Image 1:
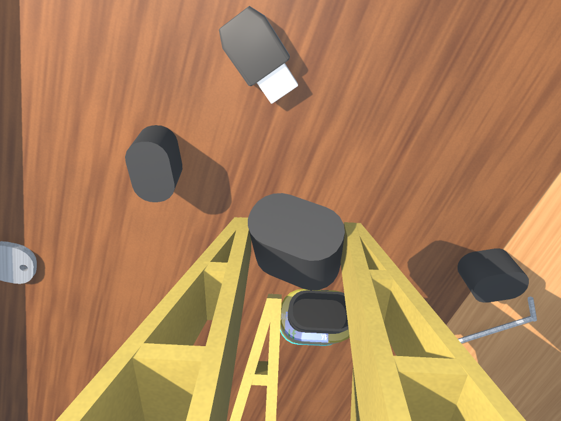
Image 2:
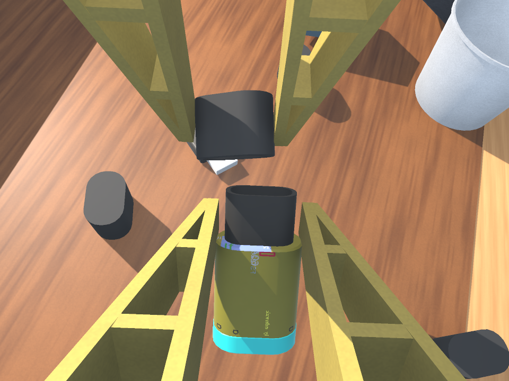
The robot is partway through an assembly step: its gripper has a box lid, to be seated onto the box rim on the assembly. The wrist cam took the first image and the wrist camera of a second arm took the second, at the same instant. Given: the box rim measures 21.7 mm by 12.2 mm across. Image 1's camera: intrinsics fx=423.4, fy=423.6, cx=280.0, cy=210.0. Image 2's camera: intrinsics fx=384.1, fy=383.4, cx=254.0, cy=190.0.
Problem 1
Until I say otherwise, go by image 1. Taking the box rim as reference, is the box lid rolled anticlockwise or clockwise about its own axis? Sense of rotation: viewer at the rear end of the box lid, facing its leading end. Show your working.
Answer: Across its leading end, its midline runs from [259, 243] to [338, 274]
Matched to the box rim, that would run from [254, 257] to [340, 259]
So it's rolled about 22° clockwise
Final answer: clockwise
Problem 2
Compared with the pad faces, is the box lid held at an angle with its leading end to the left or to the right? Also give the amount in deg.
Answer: right, 4 degrees
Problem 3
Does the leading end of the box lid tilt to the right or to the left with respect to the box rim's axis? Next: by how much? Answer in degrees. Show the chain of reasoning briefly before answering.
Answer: Leading end at [297, 258]
20 mm back along its center line: [295, 225]
If it were straight, that would be at [300, 241]
The difference has a component of 5.0 px to the left
At about 3.71 px/mm, that's 5.0 / 3.71 = 1.3 mm
Its rear end leans asin(1.3 / 20) = 4° that way, so its leading end points to the right
Final answer: right, 4 degrees
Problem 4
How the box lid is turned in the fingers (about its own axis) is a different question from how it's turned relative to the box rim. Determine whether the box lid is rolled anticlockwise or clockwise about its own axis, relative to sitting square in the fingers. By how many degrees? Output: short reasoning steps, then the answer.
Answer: Across its leading end, its midline runs from [259, 243] to [338, 274]
Square in the fingers, that would run from [254, 257] to [340, 258]
So it's rolled about 23° clockwise
Final answer: clockwise, 23 degrees
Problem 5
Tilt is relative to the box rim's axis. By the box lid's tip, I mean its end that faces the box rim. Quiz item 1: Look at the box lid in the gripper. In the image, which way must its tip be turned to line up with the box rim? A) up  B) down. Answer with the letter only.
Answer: A
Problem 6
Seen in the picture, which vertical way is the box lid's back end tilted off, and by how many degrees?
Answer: Up, 14°
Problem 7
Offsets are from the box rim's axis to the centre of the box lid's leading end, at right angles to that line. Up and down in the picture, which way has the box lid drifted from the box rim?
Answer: Up
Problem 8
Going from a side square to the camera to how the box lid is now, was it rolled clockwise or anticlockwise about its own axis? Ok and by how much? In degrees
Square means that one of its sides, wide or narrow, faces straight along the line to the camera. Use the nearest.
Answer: clockwise, 27 degrees
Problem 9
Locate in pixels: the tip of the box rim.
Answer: [323, 310]
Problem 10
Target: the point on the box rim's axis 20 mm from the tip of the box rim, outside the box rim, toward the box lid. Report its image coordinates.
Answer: [330, 302]
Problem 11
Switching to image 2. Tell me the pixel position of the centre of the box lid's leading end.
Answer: [235, 158]
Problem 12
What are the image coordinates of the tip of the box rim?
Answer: [261, 190]
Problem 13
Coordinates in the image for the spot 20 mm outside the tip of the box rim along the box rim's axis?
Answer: [264, 124]
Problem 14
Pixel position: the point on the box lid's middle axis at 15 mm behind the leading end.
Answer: [233, 113]
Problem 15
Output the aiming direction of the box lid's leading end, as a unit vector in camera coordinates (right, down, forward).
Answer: [0.04, 1.00, 0.02]
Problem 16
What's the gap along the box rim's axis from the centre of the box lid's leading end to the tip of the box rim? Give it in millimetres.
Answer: 7.1 mm
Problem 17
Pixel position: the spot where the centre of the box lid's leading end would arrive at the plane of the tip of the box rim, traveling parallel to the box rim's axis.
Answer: [234, 178]
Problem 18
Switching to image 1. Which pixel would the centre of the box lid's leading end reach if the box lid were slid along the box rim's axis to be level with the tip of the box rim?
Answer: [296, 263]
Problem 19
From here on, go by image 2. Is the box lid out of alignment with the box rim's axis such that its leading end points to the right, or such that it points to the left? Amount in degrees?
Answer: right, 4 degrees
